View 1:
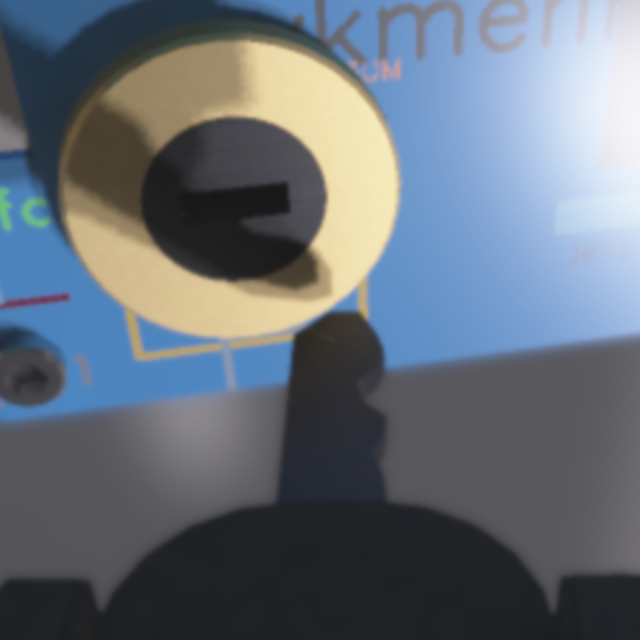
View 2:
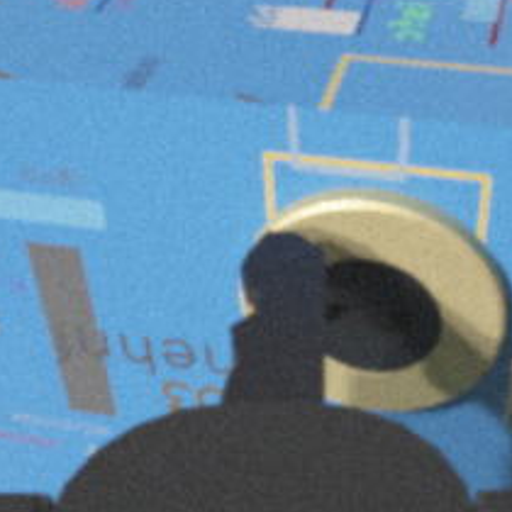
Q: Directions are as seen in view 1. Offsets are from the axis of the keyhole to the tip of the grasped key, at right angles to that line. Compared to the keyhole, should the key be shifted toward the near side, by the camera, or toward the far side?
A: Toward the near side, 10.6 mm.
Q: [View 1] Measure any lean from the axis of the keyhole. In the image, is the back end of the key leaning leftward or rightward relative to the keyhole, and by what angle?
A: Leftward, 12°
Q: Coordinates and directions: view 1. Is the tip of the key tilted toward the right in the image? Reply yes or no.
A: yes
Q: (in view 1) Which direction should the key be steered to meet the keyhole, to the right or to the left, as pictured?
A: It should be steered to the left.
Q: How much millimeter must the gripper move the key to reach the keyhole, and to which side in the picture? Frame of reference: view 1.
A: 5.9 mm to the left
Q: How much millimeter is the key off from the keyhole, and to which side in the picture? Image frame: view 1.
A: 5.9 mm to the right
